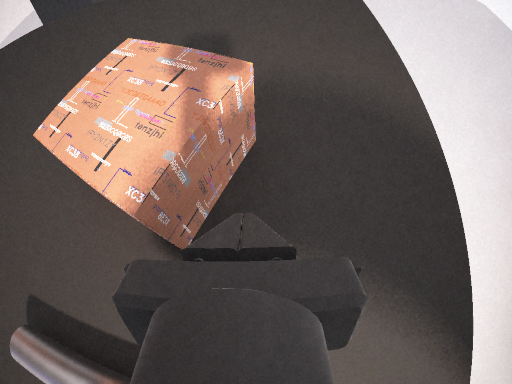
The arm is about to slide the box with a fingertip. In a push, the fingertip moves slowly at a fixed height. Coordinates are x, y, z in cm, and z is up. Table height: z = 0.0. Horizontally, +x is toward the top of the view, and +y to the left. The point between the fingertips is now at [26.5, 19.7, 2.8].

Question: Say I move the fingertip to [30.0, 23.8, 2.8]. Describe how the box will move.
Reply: It slides along with almost no turn.

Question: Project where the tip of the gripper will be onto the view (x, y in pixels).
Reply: [190, 174]

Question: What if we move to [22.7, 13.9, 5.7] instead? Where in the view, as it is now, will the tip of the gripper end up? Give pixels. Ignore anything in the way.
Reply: [350, 268]
